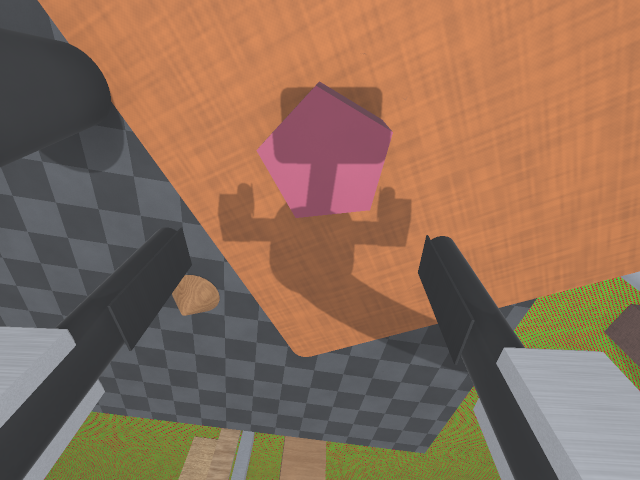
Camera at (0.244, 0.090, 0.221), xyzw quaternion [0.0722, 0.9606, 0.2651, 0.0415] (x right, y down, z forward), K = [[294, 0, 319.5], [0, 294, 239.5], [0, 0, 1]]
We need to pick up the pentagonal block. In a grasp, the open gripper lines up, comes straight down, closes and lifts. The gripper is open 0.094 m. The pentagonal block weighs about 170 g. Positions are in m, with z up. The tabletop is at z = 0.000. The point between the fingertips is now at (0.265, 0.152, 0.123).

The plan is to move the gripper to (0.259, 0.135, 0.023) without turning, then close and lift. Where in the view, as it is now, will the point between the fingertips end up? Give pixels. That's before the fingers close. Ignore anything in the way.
(320, 145)

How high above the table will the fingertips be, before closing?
0.023 m

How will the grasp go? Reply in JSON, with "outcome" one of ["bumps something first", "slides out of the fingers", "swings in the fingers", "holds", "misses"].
{"outcome": "holds"}

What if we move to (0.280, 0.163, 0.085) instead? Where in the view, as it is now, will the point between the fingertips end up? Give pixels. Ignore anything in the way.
(286, 232)

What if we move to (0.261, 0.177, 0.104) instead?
(323, 271)
